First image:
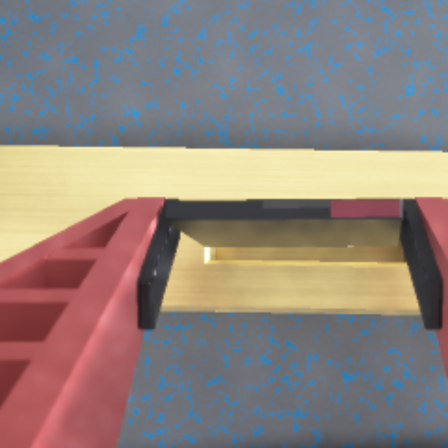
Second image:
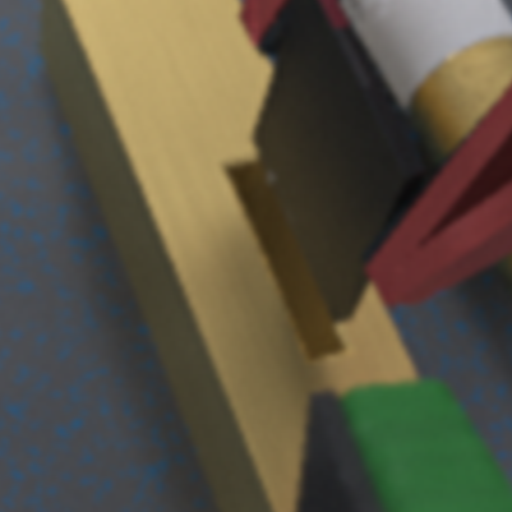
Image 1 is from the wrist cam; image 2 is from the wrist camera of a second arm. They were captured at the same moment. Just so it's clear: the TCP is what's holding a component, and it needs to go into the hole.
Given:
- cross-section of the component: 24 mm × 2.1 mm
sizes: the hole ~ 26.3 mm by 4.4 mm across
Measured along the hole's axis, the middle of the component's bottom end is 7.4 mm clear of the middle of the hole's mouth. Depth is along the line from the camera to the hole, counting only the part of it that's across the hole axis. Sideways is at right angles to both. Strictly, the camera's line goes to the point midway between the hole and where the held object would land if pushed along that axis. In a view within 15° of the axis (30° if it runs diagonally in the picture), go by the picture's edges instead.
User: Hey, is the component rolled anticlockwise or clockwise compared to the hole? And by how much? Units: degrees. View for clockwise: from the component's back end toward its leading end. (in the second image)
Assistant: Anticlockwise, 1°
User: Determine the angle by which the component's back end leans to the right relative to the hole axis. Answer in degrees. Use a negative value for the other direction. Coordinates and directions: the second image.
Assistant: +2
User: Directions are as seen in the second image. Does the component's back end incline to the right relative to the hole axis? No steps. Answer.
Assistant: Yes
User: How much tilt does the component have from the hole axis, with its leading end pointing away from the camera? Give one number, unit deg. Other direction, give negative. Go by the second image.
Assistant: +2
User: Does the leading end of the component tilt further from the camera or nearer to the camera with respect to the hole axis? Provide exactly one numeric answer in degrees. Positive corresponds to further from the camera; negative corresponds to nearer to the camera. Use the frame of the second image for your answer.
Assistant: +2
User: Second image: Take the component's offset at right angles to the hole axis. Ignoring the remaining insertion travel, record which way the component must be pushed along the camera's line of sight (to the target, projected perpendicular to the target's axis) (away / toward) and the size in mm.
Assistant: Away, 1 mm
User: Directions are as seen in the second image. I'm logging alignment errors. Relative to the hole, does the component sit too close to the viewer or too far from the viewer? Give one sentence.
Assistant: It sits too close to the viewer.
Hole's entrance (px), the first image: (309, 244)
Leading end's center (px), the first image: (301, 238)
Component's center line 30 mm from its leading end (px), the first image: (283, 211)
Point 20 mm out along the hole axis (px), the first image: (309, 229)
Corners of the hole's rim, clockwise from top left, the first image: (209, 226), (410, 229), (410, 262), (208, 259)
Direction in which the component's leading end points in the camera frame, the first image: [0.07, 0.18, 0.98]
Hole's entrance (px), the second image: (285, 254)
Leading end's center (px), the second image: (299, 228)
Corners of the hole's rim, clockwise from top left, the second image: (225, 164), (260, 155), (347, 348), (311, 359)
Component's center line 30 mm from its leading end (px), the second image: (359, 79)
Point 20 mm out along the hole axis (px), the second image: (317, 157)
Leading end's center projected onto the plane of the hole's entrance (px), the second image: (288, 261)
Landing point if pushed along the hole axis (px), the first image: (301, 244)
